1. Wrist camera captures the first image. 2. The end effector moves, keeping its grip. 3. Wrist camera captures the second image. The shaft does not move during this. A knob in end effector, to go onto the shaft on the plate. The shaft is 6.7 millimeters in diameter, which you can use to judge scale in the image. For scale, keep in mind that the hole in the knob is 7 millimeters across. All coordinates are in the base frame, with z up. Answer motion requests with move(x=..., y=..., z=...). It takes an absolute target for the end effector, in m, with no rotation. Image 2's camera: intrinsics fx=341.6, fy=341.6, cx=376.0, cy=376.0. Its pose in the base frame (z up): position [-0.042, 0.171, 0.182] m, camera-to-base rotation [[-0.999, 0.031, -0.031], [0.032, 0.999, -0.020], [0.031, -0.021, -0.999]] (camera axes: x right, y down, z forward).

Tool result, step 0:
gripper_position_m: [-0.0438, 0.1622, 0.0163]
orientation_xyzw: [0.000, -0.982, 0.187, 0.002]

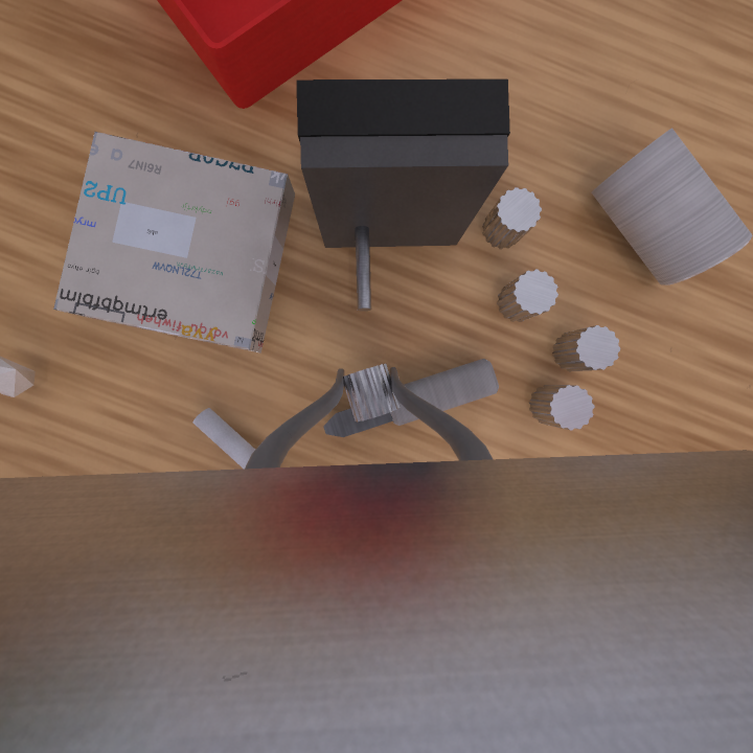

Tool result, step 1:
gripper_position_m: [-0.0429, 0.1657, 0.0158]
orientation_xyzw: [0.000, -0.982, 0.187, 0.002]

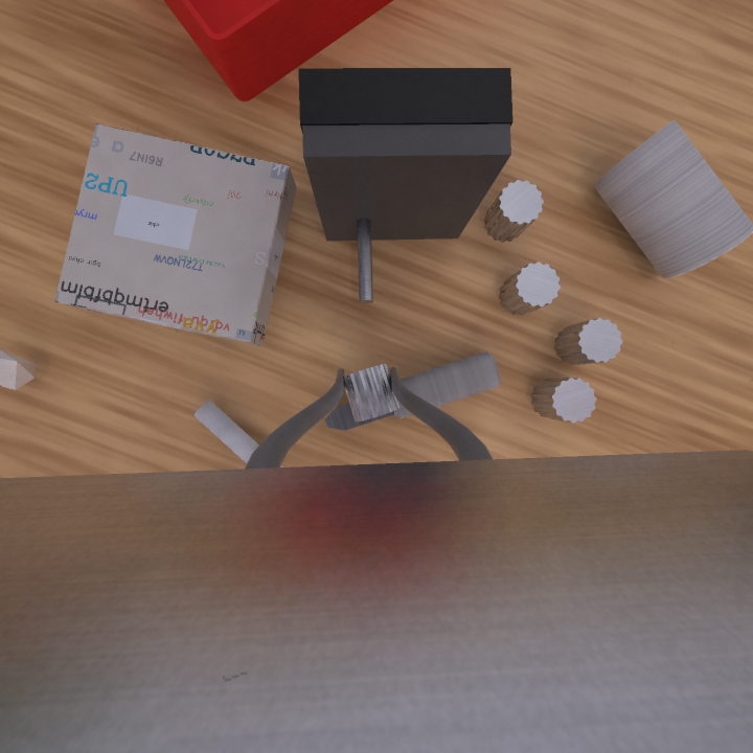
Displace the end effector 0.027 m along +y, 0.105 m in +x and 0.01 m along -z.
move(x=0.0621, y=0.1927, z=0.0058)
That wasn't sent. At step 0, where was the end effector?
[-0.0438, 0.1622, 0.0163]
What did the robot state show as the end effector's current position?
[-0.0429, 0.1657, 0.0158]
